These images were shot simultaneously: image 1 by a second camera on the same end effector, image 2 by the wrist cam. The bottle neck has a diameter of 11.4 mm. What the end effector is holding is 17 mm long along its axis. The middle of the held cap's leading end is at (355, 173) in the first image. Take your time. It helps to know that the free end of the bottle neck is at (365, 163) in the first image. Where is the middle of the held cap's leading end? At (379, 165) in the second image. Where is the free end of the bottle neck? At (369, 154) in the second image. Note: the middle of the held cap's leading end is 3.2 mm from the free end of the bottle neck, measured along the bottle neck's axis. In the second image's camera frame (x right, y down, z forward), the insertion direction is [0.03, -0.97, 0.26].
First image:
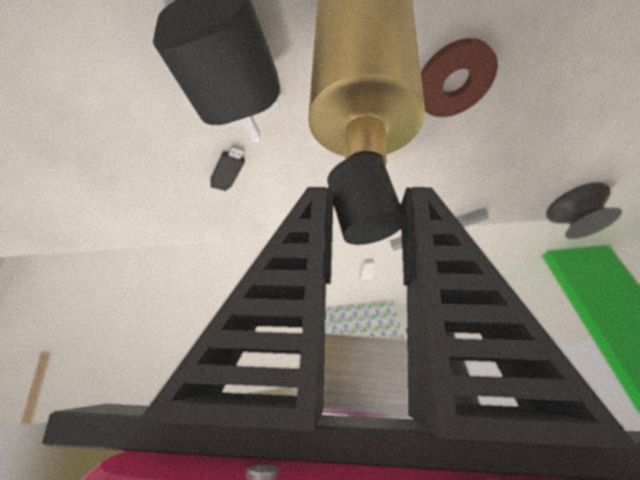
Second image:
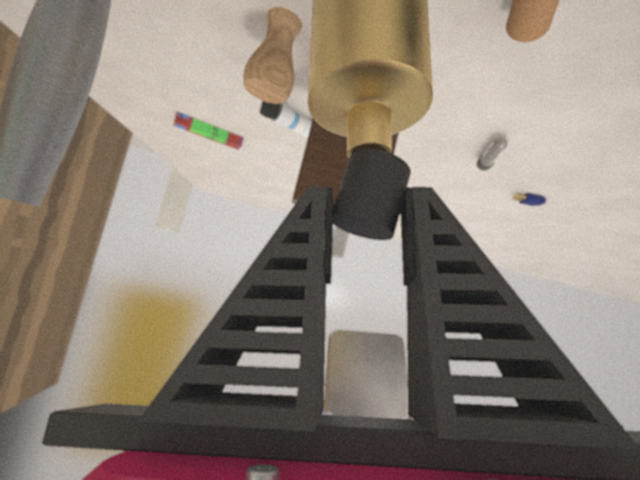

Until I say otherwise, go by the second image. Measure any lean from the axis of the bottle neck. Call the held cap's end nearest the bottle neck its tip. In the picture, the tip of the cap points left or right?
right
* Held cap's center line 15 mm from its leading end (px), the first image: (371, 222)
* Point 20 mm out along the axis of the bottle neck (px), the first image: (366, 230)
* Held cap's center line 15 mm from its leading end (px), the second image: (363, 219)
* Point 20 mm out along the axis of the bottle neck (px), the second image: (369, 229)
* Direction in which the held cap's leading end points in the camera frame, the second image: [0.30, -0.93, 0.22]
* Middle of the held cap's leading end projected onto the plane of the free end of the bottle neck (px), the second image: (379, 154)
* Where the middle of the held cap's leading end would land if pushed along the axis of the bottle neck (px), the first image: (355, 164)
